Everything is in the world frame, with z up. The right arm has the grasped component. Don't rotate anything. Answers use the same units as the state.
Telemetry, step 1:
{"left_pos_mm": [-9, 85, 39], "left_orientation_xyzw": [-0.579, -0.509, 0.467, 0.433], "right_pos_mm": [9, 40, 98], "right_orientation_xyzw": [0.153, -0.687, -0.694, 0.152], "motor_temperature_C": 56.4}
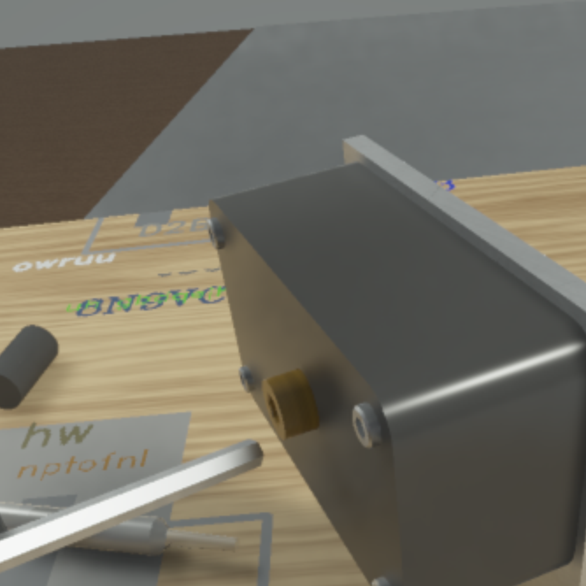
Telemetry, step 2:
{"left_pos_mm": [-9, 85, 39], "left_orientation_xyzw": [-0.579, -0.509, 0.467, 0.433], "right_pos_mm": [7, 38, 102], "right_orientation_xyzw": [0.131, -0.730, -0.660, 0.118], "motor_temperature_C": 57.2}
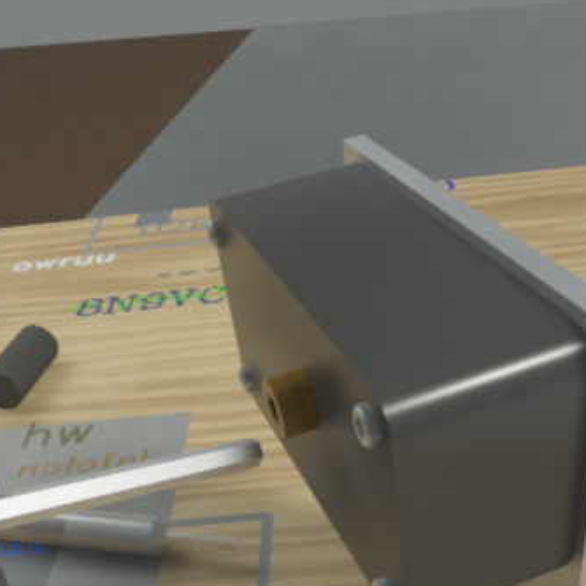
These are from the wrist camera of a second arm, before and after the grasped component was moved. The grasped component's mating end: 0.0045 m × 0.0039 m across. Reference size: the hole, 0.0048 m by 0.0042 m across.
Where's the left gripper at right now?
[-9, 85, 39]
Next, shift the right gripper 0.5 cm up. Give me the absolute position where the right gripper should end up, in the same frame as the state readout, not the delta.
[7, 38, 107]
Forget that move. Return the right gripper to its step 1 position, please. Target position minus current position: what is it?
[2, 2, -4]
